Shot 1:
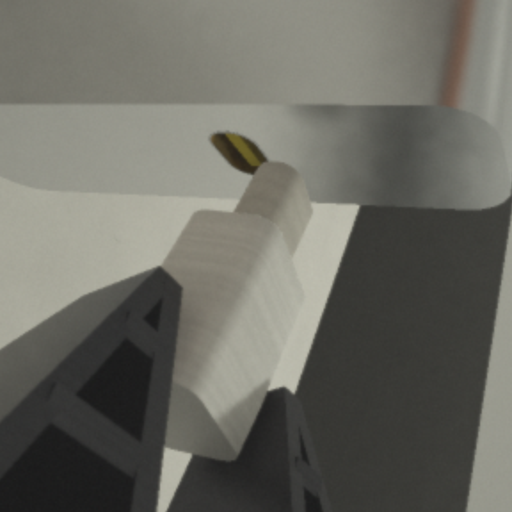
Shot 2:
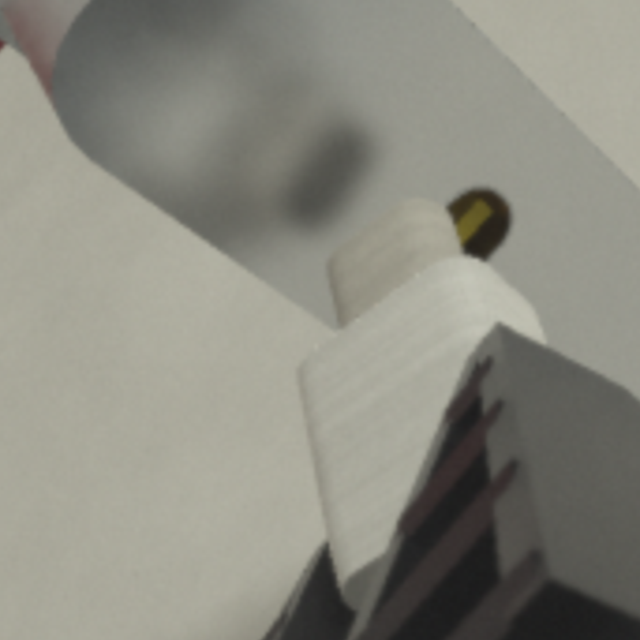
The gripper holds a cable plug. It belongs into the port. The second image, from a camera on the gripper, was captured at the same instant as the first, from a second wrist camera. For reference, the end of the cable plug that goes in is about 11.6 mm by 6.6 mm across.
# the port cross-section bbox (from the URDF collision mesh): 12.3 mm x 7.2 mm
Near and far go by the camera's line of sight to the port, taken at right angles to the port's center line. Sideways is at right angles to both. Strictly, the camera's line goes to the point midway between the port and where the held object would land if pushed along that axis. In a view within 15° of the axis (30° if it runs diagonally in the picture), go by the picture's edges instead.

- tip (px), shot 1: (286, 191)
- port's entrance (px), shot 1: (242, 154)
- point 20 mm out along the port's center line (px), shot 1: (202, 280)
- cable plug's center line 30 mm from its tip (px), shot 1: (186, 387)
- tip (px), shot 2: (389, 246)
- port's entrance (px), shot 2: (455, 247)
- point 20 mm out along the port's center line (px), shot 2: (553, 353)
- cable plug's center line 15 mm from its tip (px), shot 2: (423, 372)
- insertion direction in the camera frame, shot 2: [-0.40, -0.54, 0.74]
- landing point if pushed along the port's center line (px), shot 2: (358, 210)
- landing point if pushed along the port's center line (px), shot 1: (299, 145)
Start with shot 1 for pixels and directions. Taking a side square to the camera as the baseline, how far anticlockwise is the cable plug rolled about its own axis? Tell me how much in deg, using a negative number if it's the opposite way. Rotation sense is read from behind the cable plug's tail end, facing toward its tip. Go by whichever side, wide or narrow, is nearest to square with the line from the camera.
32
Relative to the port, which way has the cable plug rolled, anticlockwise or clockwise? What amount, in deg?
clockwise, 3°
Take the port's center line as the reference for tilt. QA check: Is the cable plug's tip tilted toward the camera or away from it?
The tip is tilted 14° away from the camera.
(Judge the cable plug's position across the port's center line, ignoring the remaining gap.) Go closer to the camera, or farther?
Farther.
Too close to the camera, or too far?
Too close.
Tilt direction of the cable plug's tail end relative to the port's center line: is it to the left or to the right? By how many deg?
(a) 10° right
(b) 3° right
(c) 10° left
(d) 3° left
c
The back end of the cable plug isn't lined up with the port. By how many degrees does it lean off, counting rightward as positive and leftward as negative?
-10°
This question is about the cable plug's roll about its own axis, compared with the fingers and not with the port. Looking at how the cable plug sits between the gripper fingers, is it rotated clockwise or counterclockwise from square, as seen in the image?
Clockwise
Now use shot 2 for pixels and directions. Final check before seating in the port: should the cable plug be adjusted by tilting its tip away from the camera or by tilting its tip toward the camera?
It should be adjusted by tilting its tip 4° away from the camera.
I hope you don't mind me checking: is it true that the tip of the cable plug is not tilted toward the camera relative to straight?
No
